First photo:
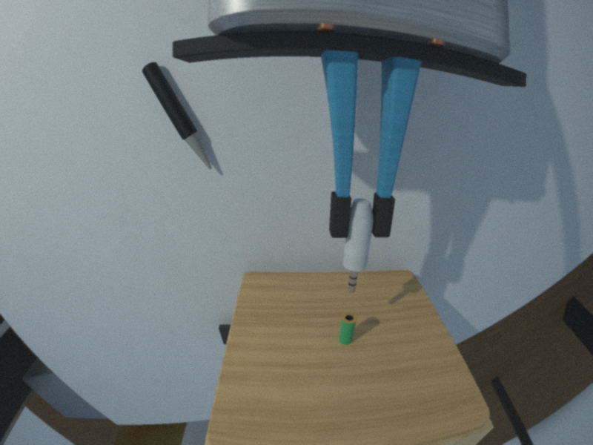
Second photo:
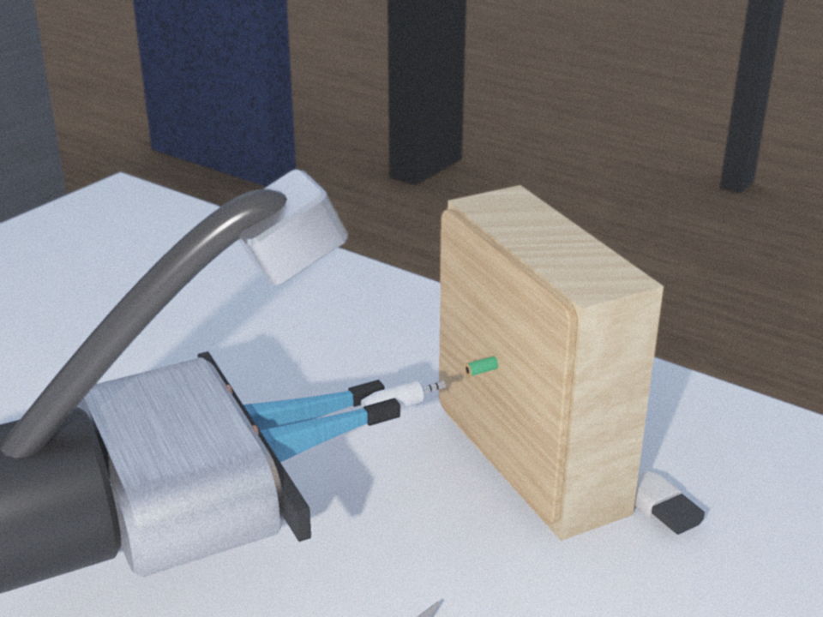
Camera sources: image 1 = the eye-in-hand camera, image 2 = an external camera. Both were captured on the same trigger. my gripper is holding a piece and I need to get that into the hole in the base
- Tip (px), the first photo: [351, 291]
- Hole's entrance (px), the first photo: [349, 317]
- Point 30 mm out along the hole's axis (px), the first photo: [357, 262]
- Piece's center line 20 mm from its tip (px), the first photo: [356, 252]
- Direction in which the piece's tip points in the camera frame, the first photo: [0.00, 0.91, 0.41]
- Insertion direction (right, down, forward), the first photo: [0.00, 0.91, 0.41]
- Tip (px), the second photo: [444, 383]
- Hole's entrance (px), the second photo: [467, 370]
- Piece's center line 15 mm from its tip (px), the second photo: [416, 391]
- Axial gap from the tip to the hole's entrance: 12.0 mm
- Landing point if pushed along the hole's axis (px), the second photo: [467, 377]
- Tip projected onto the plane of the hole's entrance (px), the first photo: [348, 311]
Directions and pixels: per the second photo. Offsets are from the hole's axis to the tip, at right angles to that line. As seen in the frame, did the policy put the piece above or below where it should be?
Below
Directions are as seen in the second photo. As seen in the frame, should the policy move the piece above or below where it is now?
Above
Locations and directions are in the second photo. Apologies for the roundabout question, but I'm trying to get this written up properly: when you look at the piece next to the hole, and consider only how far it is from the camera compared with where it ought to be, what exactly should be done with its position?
Move it closer to the camera
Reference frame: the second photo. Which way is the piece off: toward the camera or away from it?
Away from the camera, 2.7 mm.
